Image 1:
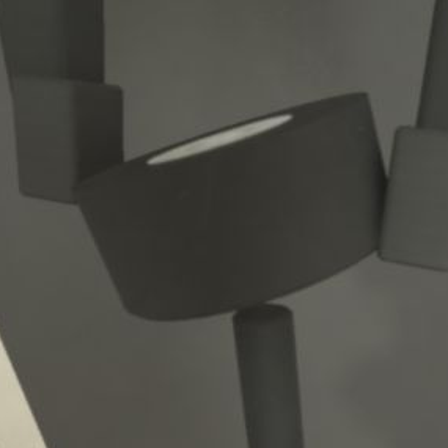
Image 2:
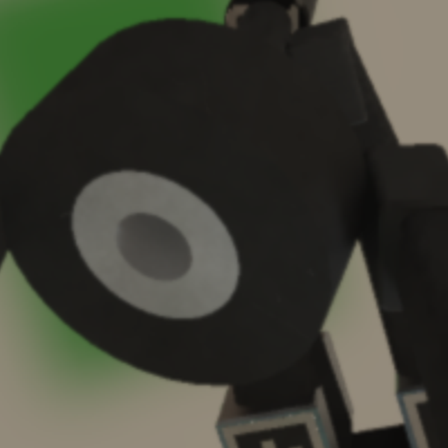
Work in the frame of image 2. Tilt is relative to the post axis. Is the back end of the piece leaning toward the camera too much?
No
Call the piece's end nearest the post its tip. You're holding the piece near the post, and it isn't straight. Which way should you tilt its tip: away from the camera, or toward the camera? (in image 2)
away
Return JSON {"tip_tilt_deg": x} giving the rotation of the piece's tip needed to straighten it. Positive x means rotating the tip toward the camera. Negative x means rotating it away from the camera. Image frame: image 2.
{"tip_tilt_deg": -9}
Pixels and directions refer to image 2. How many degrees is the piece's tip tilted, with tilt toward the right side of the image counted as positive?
9°
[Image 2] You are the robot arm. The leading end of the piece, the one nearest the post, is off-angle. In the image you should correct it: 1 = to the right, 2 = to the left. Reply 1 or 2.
2
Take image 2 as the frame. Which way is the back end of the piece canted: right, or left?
It's canted left.
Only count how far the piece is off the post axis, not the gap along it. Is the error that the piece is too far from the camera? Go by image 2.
No
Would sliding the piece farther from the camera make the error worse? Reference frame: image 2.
No
